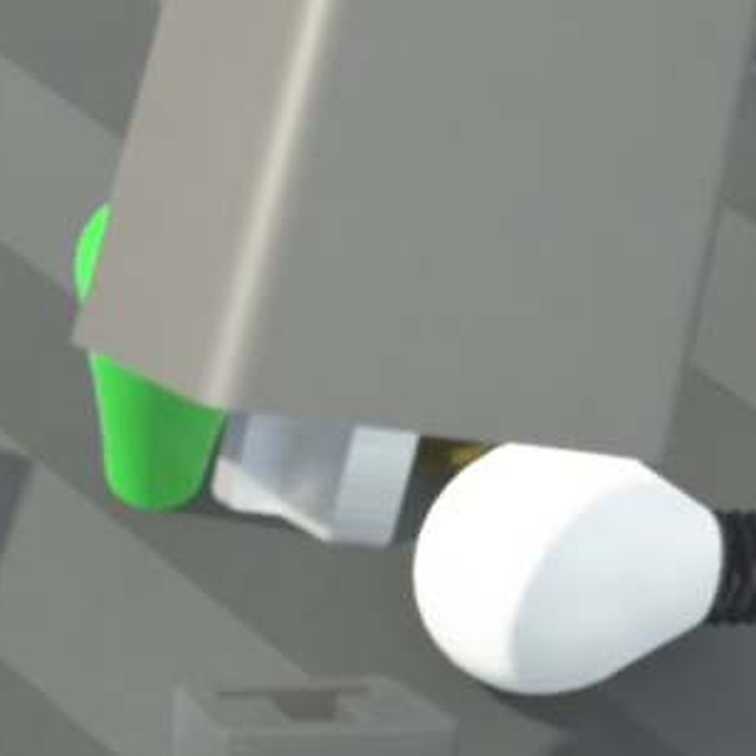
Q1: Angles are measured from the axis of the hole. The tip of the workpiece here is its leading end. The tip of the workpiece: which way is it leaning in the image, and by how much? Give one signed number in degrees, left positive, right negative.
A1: 11°

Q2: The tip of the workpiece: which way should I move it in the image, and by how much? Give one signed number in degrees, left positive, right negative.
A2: -11°

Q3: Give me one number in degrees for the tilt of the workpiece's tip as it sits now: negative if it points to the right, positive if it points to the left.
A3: +11°

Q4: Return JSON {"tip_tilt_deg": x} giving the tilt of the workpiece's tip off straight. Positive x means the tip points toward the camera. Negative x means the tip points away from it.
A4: {"tip_tilt_deg": -4}

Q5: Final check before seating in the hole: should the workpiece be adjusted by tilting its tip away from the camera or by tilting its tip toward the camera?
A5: It should be adjusted by tilting its tip 4° toward the camera.
